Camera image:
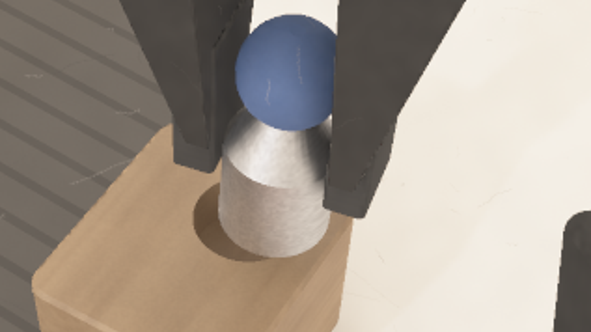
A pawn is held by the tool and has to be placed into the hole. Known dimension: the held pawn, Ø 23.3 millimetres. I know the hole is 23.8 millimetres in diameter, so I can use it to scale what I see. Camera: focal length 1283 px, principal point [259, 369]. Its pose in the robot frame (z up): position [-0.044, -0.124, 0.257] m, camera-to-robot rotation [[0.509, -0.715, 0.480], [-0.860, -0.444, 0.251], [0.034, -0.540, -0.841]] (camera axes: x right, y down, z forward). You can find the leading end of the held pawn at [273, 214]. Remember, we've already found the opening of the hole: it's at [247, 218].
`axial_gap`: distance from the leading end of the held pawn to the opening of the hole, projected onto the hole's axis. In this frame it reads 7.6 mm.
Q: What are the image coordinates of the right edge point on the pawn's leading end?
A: [326, 218]
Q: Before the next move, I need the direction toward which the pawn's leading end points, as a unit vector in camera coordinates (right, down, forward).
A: [-0.07, 0.53, 0.85]
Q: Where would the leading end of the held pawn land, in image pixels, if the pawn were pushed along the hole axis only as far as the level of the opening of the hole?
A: [272, 236]
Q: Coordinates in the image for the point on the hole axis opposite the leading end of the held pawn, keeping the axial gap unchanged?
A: [248, 195]
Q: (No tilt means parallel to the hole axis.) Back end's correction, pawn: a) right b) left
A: b
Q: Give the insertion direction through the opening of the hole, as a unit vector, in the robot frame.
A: [0.00, 0.00, -1.00]
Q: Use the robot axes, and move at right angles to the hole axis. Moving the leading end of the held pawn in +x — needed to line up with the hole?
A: yes
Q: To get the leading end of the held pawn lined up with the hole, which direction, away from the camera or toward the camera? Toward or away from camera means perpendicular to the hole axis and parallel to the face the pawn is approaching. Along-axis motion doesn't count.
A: away
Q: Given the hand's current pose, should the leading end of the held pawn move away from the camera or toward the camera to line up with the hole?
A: away
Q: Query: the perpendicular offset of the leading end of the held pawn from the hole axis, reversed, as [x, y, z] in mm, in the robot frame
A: [1.5, 7.2, 0.0]
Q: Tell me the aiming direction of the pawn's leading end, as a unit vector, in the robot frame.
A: [-0.01, 0.04, -1.00]
